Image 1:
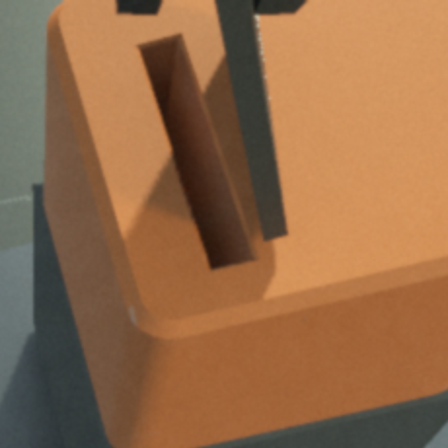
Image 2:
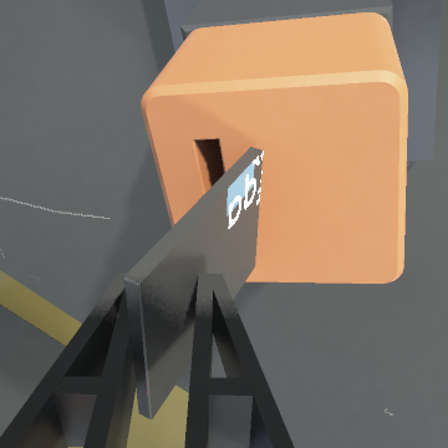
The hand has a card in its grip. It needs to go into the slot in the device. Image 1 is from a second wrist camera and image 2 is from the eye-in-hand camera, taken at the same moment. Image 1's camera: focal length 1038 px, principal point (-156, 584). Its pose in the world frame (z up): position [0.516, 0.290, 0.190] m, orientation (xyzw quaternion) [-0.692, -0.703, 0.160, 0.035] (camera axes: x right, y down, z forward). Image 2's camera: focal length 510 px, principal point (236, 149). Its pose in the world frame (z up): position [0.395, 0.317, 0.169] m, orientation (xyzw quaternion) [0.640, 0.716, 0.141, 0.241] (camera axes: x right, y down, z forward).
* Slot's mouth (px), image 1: (194, 147)
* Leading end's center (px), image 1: (261, 129)
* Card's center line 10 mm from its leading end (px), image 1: (247, 54)
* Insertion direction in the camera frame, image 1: [0.17, 0.27, 0.95]
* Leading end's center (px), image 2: (253, 210)
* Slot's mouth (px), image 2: (219, 206)
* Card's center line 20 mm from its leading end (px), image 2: (191, 289)
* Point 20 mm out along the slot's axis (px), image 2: (190, 296)
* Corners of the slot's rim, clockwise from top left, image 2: (193, 141), (218, 140), (241, 264), (219, 263)
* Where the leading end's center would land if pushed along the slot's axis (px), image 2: (254, 208)
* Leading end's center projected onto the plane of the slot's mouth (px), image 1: (259, 134)
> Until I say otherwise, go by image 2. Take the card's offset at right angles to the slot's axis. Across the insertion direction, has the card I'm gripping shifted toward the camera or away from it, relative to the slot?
It has shifted toward the camera.
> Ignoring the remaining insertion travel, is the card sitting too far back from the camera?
No.
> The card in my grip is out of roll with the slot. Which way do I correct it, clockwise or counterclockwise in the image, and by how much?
Counterclockwise, by 10°.
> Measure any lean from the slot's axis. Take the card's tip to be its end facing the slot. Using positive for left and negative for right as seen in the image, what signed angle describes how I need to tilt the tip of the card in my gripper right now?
17°
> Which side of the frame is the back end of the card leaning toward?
Left
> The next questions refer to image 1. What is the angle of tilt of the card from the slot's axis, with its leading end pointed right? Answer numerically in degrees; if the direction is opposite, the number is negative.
17
